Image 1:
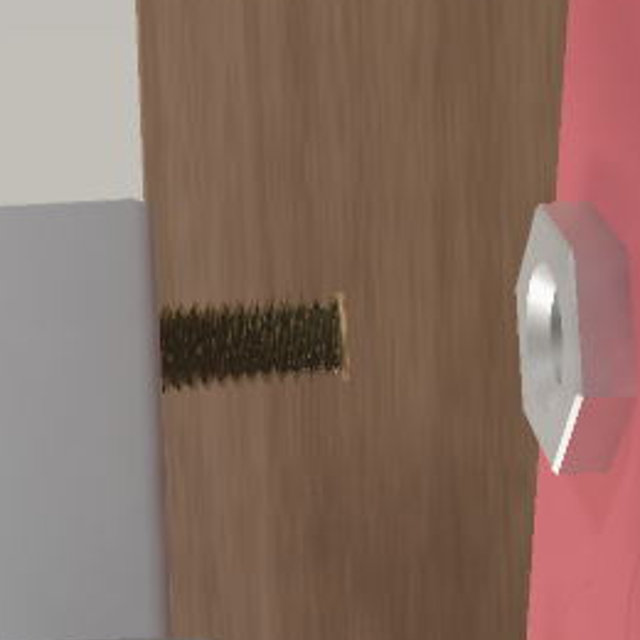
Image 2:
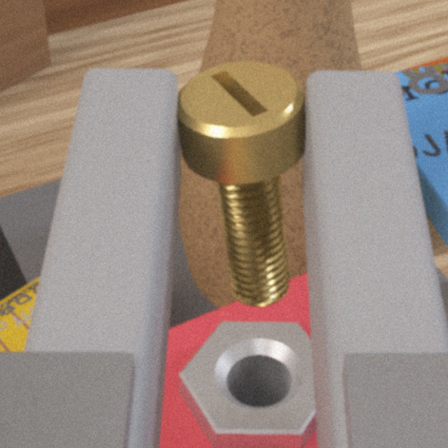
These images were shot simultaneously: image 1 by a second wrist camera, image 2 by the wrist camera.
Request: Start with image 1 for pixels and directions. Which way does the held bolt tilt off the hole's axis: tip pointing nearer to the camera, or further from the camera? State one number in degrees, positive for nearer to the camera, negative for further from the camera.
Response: +5
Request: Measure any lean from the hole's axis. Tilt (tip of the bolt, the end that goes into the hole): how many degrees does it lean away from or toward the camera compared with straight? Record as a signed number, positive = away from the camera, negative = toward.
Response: -5°
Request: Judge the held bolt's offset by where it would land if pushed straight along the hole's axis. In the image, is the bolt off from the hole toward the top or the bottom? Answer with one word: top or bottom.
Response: top
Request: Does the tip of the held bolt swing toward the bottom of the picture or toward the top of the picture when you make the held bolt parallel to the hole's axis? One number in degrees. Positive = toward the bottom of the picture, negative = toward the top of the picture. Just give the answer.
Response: +2
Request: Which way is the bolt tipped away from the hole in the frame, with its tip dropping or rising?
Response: rising
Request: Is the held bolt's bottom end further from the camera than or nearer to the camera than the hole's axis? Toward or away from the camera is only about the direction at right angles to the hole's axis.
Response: further
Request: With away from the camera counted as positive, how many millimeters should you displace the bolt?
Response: -0.7 mm
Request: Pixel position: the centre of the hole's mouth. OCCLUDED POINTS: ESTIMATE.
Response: (543, 337)
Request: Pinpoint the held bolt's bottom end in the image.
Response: (346, 335)
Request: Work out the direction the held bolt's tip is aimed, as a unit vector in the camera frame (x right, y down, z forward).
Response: [0.98, -0.07, -0.17]
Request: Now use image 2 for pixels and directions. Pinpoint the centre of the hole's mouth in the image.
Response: (259, 372)
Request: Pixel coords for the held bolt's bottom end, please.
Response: (260, 287)
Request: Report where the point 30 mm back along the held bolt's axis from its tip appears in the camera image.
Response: (239, 102)
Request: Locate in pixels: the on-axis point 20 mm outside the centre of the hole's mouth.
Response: (261, 273)
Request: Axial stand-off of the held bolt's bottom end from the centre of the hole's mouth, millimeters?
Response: 16.3 mm
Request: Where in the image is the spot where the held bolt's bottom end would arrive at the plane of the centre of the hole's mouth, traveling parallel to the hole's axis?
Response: (259, 367)
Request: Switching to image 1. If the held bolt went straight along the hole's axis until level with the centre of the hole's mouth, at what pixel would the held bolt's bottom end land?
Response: (541, 328)
